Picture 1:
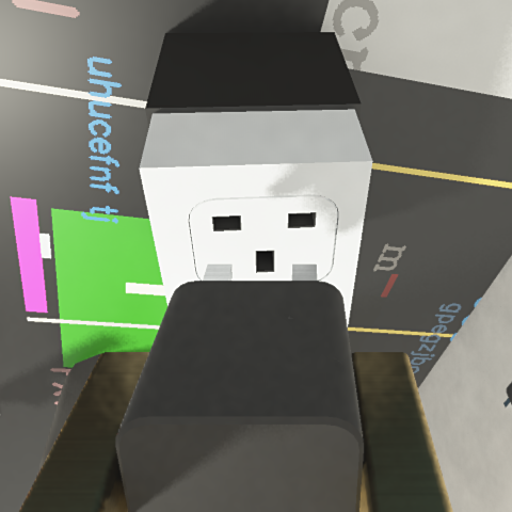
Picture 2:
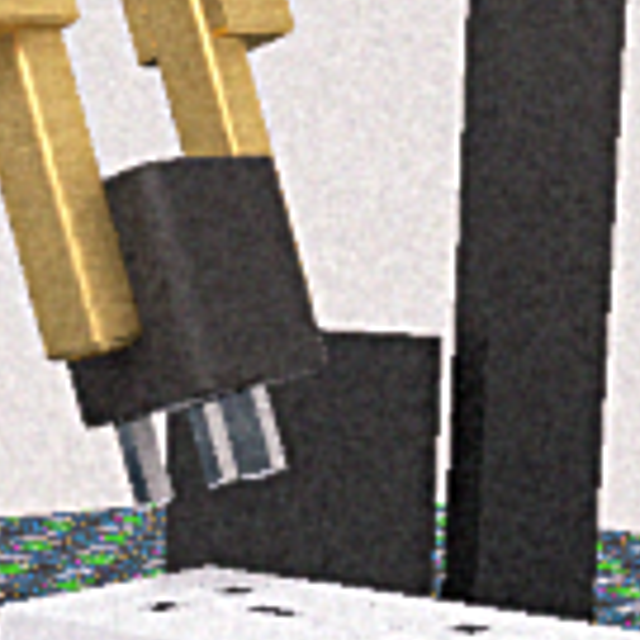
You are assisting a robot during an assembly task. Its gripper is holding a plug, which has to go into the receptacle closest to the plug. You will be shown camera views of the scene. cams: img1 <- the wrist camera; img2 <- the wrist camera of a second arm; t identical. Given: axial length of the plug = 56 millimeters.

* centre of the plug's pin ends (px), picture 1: (263, 300)
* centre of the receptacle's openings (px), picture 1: (265, 244)
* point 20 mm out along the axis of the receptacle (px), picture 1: (268, 296)
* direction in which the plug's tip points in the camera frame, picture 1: [0.00, -0.39, 0.92]
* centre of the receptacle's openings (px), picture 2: (240, 605)
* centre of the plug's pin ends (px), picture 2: (230, 482)
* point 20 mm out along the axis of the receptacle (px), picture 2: (243, 497)
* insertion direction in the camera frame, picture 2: [-0.02, 0.99, 0.14]
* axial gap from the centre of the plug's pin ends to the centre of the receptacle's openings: 22.7 mm
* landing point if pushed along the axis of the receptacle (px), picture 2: (227, 605)
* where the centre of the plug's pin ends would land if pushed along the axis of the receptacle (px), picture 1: (260, 240)

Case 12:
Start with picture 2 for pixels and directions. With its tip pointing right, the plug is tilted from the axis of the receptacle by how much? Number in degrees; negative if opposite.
17

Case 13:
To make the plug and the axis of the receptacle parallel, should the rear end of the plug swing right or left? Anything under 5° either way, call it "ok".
right

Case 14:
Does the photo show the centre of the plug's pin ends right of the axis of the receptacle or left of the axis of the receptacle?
left

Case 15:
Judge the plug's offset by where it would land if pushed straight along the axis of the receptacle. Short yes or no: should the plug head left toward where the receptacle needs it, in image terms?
No

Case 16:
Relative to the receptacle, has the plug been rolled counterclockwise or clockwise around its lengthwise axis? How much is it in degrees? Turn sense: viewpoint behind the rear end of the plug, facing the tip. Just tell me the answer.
1° counterclockwise

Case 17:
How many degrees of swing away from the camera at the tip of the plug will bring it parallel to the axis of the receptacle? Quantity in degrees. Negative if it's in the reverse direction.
5

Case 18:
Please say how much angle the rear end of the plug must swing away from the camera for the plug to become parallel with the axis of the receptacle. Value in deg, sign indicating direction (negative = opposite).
-5
